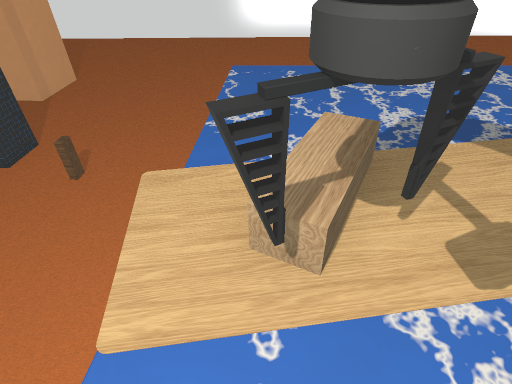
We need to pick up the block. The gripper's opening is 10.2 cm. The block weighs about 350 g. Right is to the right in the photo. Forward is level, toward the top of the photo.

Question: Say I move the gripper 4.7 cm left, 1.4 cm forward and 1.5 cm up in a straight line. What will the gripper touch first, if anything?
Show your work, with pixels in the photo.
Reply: Path of the gripper's tip: (347, 217) to (279, 189)
Height above the table: 5.1 cm to 6.7 cm
Nothing is in the way.
Answer: Nothing
